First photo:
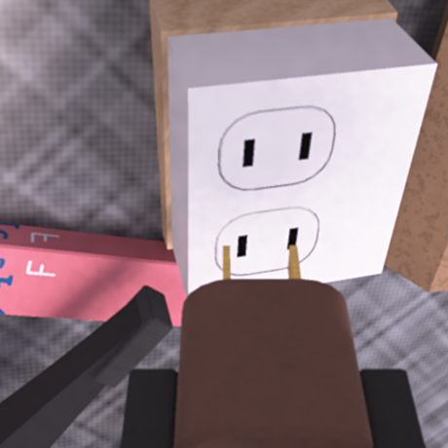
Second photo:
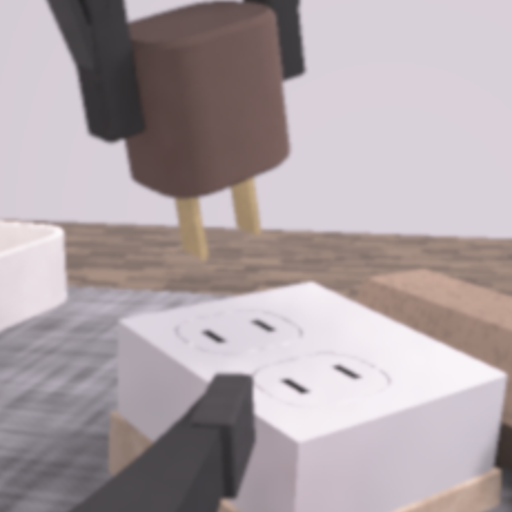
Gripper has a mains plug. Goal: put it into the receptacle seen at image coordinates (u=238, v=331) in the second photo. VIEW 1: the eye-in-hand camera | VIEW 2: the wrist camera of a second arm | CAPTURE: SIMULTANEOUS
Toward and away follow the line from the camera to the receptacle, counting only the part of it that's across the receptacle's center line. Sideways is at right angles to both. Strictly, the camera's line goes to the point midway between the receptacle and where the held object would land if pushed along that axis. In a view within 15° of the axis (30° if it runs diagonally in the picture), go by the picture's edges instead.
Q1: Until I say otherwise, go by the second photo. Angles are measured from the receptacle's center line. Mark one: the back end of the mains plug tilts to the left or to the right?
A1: left

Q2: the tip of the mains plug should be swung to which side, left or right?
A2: left

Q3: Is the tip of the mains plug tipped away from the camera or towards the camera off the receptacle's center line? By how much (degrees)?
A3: away, 9°

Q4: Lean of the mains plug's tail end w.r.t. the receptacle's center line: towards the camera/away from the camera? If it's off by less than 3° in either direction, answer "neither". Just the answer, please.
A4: towards

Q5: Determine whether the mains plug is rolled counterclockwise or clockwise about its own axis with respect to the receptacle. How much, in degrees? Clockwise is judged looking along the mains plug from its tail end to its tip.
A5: counterclockwise, 2°

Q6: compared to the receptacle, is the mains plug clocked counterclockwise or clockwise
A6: counterclockwise

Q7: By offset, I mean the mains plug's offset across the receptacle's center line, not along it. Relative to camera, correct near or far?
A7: Far

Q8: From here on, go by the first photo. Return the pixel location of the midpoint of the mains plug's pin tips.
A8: (259, 255)

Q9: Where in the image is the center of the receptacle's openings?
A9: (277, 149)

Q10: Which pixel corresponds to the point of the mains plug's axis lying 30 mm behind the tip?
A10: (267, 391)

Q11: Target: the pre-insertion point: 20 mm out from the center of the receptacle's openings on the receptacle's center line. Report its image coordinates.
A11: (308, 209)

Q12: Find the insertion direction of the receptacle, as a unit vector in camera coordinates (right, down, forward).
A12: [-0.24, -0.63, 0.74]

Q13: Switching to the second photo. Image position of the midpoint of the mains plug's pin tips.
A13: (222, 242)

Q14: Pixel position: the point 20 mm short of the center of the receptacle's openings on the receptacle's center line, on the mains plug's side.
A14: (243, 239)

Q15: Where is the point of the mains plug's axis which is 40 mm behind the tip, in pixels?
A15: (192, 40)

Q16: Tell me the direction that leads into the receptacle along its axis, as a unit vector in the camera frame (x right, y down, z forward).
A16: [-0.09, 0.96, 0.28]

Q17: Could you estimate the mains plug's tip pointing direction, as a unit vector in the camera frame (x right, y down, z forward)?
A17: [0.07, 0.89, 0.44]

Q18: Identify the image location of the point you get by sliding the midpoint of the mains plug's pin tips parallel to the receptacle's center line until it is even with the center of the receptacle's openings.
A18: (218, 352)

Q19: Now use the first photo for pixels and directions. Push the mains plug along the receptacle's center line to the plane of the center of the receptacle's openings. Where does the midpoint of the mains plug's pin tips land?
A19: (229, 183)
